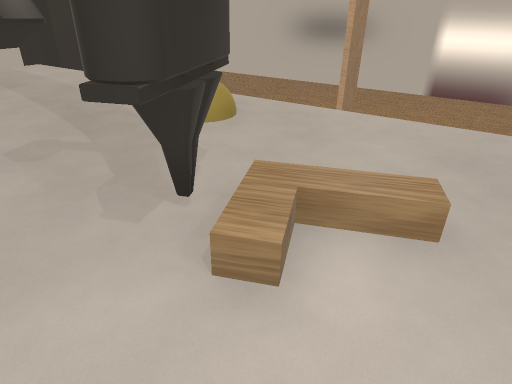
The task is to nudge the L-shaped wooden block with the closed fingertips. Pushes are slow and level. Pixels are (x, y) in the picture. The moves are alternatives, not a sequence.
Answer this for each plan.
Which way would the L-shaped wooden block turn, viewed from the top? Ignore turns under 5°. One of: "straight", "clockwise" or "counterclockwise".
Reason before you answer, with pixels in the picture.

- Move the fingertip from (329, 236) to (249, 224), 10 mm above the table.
Center of mass: (314, 206)
Looking along the push, its line passes 24 mm left of the center of mass.
Pushing on the left turns it clockwise.
Answer: clockwise

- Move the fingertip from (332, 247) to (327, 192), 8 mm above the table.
Center of mass: (314, 206)
Looking along the push, its line passes 8 mm right of the center of mass.
Pushing on the right turns it counterclockwise.
Answer: counterclockwise

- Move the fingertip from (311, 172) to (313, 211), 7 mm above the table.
Center of mass: (314, 206)
The line of the push goes through the center of mass.
That leaves almost no lever to turn it.
Answer: straight

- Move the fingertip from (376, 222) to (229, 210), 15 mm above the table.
Center of mass: (314, 206)
Looking along the push, its line passes 18 mm left of the center of mass.
Pushing on the left turns it clockwise.
Answer: clockwise

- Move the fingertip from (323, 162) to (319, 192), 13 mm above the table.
Center of mass: (314, 206)
Looking along the push, its line passes 1 mm left of the center of mass.
That leaves almost no lever to turn it.
Answer: straight

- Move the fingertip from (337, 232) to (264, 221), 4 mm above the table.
Center of mass: (314, 206)
Looking along the push, its line passes 11 mm left of the center of mass.
Pushing on the left turns it clockwise.
Answer: clockwise
